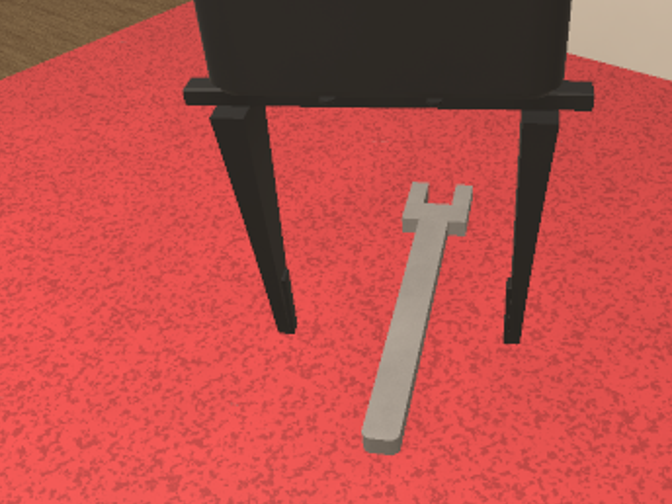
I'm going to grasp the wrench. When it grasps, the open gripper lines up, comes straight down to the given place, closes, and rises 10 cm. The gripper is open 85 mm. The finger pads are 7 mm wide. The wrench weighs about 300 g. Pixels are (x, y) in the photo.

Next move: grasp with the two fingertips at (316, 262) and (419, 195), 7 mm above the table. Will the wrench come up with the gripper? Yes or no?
No
